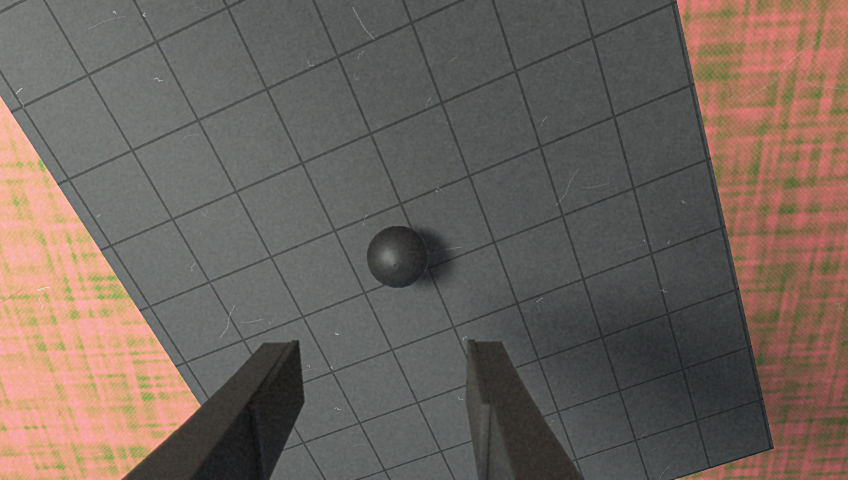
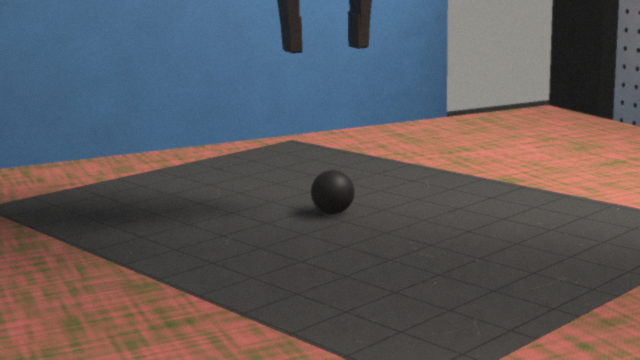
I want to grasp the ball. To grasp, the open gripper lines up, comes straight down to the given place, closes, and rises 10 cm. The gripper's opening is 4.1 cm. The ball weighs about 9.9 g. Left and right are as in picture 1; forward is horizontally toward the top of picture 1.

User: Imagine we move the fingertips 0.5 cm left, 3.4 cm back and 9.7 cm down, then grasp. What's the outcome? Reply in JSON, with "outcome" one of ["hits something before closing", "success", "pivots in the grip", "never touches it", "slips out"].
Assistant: {"outcome": "never touches it"}

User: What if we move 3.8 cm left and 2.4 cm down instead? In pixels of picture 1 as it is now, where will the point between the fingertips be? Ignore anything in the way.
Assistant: (269, 326)

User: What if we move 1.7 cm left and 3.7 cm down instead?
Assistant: (345, 307)

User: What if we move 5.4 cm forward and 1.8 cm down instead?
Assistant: (385, 148)

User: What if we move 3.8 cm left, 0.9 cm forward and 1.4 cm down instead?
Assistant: (252, 312)
